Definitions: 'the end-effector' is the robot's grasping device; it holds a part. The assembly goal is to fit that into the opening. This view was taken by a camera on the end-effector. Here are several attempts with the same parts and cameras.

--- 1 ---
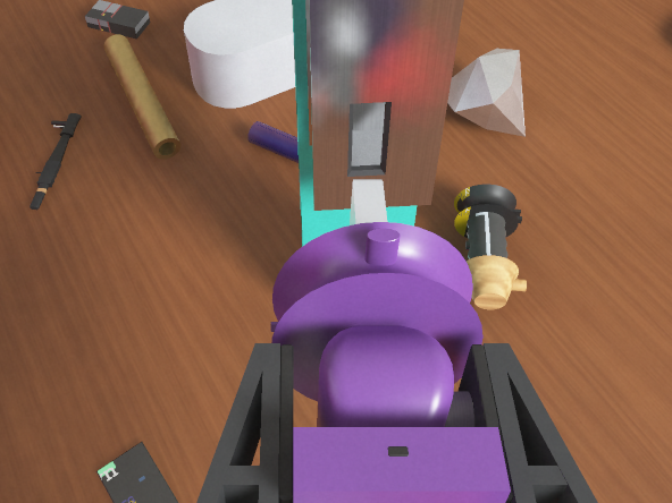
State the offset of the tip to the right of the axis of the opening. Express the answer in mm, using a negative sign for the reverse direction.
-3.0

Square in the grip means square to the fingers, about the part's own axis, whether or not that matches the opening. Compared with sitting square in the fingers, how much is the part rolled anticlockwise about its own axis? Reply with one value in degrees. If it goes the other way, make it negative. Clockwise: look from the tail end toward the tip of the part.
0

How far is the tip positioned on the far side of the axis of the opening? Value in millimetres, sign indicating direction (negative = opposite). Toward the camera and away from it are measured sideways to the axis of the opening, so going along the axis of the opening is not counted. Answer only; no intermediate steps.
0.1

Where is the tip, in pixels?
[364, 212]

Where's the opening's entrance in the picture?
[368, 141]

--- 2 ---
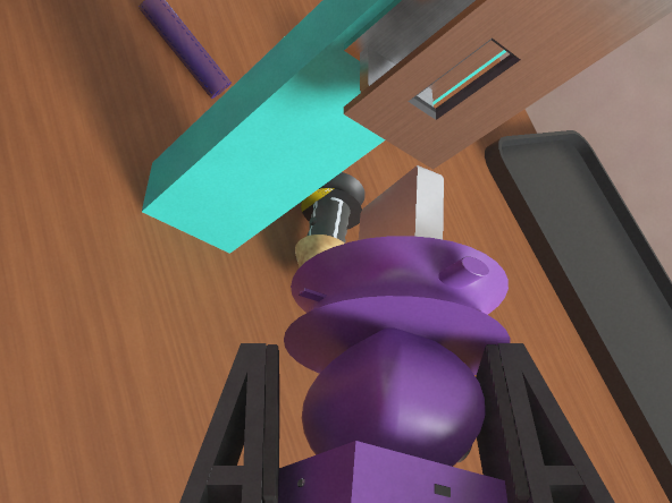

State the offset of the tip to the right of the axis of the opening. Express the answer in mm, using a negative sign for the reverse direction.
-15.1

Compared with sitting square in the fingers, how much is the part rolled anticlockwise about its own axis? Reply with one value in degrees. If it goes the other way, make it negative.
-27

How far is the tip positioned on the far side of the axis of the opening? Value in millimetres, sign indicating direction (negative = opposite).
4.4

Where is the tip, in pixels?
[400, 192]

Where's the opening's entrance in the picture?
[462, 81]

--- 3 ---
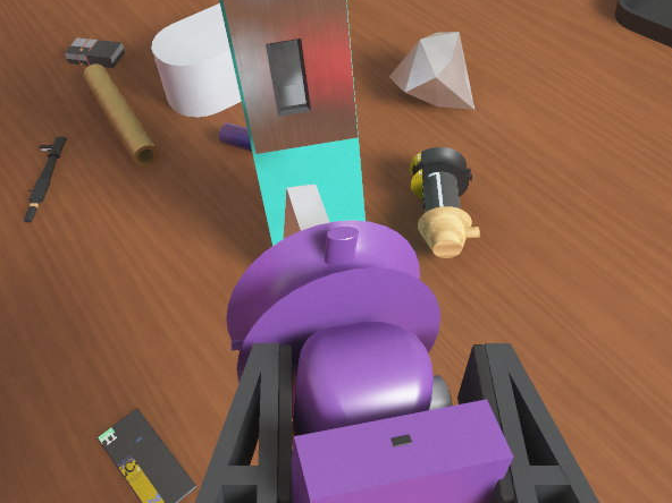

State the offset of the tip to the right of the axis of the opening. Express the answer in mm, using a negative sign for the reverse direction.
-3.3

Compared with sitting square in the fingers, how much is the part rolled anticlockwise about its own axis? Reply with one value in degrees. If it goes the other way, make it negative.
-3

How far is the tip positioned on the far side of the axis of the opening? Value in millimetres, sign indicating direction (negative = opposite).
-3.7

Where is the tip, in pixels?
[297, 220]

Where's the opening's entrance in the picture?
[289, 78]

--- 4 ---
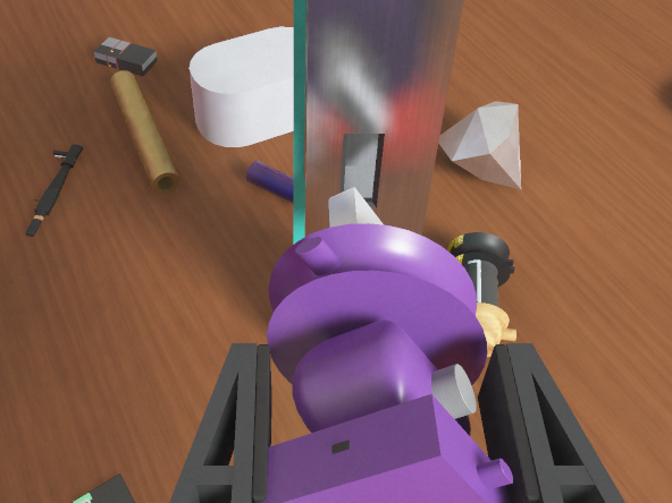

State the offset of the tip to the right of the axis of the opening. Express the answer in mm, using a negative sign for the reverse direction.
0.2

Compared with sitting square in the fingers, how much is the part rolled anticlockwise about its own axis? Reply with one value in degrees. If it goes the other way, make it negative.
32

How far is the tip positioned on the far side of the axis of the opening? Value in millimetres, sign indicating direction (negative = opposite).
-2.4

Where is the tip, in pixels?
[365, 222]

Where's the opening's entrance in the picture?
[360, 172]

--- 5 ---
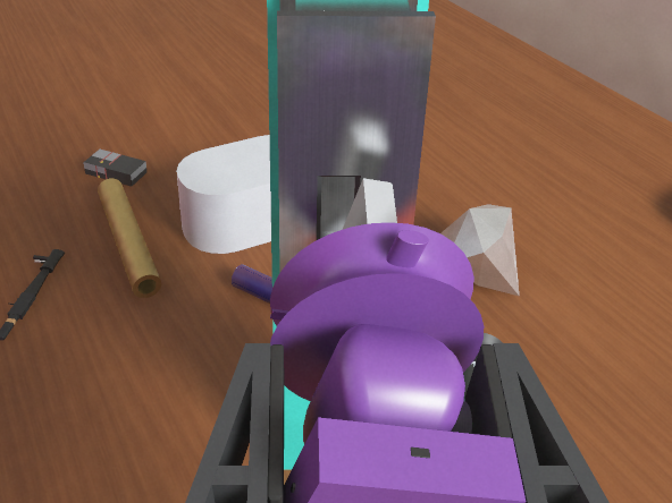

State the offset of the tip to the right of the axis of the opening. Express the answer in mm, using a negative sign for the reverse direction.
5.7

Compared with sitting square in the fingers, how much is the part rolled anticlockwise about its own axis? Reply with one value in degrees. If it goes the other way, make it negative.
-13

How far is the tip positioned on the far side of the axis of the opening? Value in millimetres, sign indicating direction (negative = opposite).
-4.6

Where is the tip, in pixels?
[362, 212]

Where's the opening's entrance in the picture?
[337, 221]

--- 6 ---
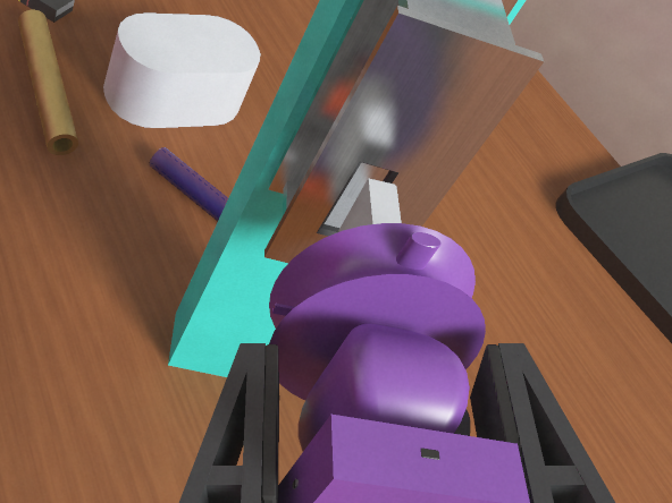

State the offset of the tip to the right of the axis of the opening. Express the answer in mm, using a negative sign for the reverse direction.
1.4

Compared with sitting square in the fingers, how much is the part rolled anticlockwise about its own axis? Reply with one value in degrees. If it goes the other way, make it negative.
-18

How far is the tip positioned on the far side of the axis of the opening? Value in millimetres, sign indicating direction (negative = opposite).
-2.9

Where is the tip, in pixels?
[362, 212]

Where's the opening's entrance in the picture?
[355, 204]

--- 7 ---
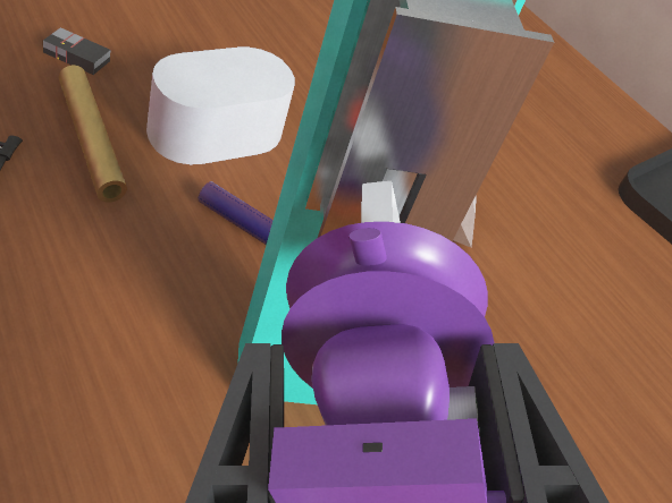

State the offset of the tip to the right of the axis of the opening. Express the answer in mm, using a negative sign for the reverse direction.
-1.0

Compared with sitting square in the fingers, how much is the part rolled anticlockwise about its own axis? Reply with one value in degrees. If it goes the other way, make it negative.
13

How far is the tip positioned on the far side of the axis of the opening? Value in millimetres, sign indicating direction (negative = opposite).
-2.5

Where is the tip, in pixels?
[384, 215]

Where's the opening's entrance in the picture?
[388, 211]
